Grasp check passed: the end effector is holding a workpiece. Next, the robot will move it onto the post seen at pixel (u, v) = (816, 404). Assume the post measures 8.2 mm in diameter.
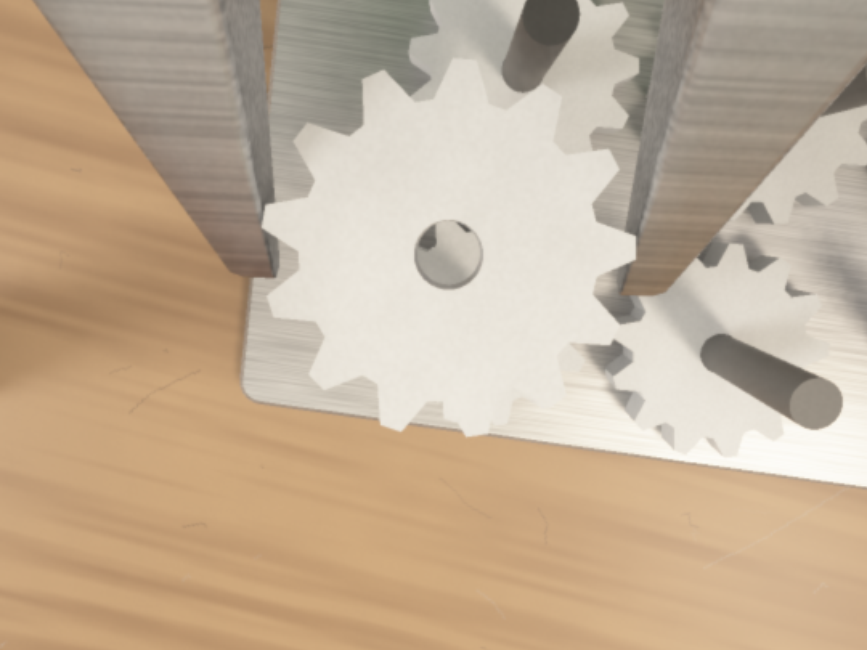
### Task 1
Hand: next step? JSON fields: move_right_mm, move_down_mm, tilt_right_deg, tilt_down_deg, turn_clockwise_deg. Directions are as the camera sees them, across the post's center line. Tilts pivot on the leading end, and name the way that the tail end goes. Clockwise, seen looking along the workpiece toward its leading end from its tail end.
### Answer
{"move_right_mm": 56.3, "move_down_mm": 23.5, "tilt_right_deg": 0, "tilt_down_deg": 1, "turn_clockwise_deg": 0}
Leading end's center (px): (448, 252)
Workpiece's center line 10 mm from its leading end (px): (448, 254)
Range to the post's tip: 14.3 cm
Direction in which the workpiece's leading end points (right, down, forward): [0.00, -0.17, 0.99]
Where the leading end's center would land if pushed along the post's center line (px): (448, 248)
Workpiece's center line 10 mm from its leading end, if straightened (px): (448, 256)
